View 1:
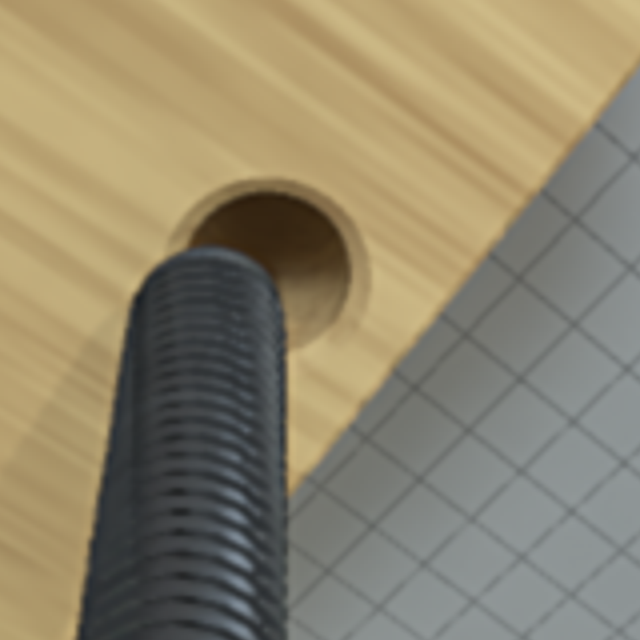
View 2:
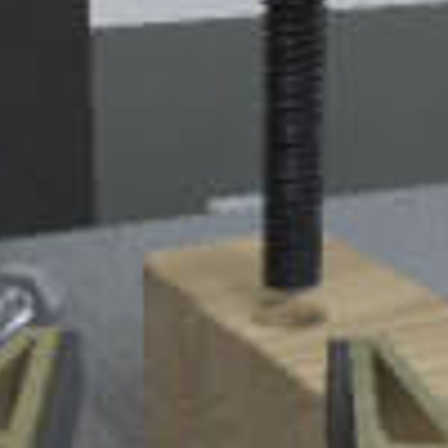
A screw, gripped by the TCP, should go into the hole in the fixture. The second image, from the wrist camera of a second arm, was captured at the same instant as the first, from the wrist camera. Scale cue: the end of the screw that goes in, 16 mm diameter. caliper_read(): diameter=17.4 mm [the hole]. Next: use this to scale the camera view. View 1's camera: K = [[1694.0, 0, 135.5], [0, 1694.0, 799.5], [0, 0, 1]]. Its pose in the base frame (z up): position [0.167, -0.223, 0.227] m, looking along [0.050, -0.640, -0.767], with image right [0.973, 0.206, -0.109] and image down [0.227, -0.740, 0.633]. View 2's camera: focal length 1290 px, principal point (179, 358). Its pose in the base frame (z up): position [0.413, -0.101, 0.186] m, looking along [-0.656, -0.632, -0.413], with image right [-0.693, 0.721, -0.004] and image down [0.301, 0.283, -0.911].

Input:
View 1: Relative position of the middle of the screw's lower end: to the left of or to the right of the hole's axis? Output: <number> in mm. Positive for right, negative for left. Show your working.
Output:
Tip at (207, 320), hole at (265, 283)
Gap along the axis ≈ 6.6 mm
Pushed straight in, it lands at (212, 293)
Its miss has a component of 50.9 px left
Scale that way ≈ 9.83 px/mm
Offset = 50.9 / 9.83 = 5.2 mm
Final answer: -5.2
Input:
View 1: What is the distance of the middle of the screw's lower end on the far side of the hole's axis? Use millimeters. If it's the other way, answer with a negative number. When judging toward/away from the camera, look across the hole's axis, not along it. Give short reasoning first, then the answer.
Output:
View 1: tip at (207, 320), hole at (265, 283)
View 2: tip at (291, 282), hole at (285, 313)
Let g be the gap along the axis, d the offset away from view 1's camera, and s the offset to the right in view 1
s ≈ -5.2 mm
In view 1 it looks 4.1 mm out along the axis: 0.38 g + 0.92 d + 0.03 s = 4.1
In view 2 it looks 8.2 mm out along the axis: 0.92 g + 0.21 d - 0.32 s = 8.2
Solving: g = 6.7 mm, d = 1.9 mm
Final answer: 1.9
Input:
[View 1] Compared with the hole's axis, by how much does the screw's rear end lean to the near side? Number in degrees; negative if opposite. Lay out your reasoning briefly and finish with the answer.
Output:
If it were straight, the screw would be seen about 24° from end-on
It's seen about 24° from end-on
Its rear end leans 24 - 24 = 0°
Final answer: 0
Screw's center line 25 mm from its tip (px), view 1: (197, 439)
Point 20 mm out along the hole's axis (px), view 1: (254, 369)
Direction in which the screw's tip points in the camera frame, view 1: [0.07, -0.63, 0.77]
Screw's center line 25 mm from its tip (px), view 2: (292, 188)
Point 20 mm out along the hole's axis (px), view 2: (287, 239)
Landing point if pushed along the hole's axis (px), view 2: (290, 306)
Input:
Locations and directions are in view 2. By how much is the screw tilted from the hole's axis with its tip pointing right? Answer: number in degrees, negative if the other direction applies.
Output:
1
